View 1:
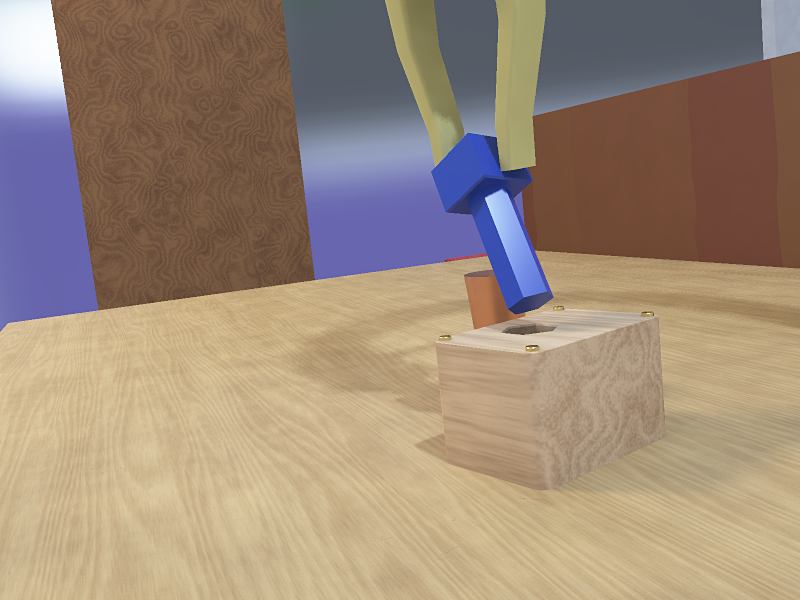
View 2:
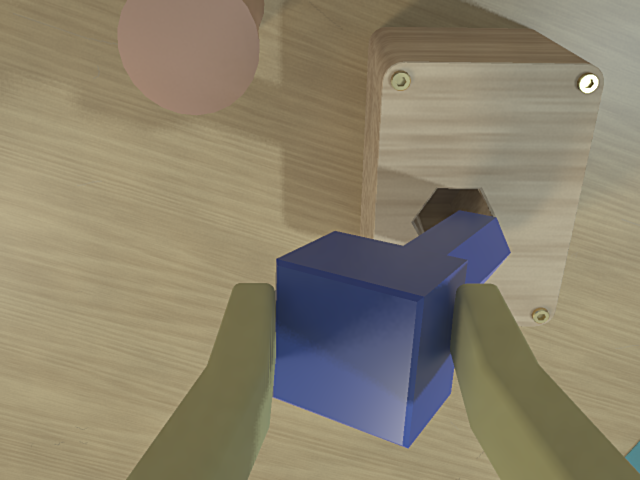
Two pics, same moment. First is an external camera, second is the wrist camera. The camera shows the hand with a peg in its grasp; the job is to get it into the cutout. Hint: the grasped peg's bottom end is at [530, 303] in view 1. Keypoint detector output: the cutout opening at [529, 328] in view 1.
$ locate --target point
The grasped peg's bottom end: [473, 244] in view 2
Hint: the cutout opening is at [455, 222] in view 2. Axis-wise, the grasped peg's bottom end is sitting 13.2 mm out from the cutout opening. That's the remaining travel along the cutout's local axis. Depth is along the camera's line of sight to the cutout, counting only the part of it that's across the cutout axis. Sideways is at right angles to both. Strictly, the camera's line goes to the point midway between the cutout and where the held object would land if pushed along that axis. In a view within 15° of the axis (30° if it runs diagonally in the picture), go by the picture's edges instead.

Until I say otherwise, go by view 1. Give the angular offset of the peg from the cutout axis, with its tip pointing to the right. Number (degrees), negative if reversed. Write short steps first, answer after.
Tip at [530, 303]
50 mm back along its center line: [496, 216]
If it were straight, that would be at [522, 200]
The difference has a component of 27.4 px to the left
At about 2.05 px/mm, that's 27.4 / 2.05 = 13.4 mm
Its rear end leans asin(13.4 / 50) = 16° that way, so its tip points to the right
Answer: 16
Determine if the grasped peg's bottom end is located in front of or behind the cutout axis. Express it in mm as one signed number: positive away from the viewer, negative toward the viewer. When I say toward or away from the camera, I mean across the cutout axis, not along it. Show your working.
View 1: tip at [530, 303], cutout at [529, 328]
View 2: tip at [473, 244], cutout at [455, 222]
Let g be the gap along the axis, d the offset away from view 1's camera, and s the offset to the right in view 1
s ≈ 1.6 mm
In view 1 it looks 12.3 mm out along the axis: 0.98 g + 0.18 d = 12.3
In view 2 it looks 8.9 mm out along the axis: 0.47 g - 0.84 d - 0.25 s = 8.9
Solving: g = 13.2 mm, d = -3.7 mm
Answer: -3.7
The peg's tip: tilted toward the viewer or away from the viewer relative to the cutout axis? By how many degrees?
29° toward
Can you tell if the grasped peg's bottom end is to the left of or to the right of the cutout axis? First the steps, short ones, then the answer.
Tip at [530, 303], cutout at [529, 328]
Gap along the axis ≈ 13.2 mm
Pushed straight in, it lands at [533, 330]
Its miss has a component of 3.4 px to the right
Scale that way ≈ 2.07 px/mm
Offset = 3.4 / 2.07 = 1.6 mm
Answer: Right
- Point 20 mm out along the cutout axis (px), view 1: [526, 288]
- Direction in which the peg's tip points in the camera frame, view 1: [0.28, 0.88, -0.39]
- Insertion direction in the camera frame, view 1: [0.10, 0.99, 0.13]
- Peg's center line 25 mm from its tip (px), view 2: [446, 266]
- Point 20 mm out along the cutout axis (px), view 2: [467, 250]
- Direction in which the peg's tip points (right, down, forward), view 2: [0.51, -0.25, 0.83]
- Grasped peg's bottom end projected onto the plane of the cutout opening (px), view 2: [465, 226]
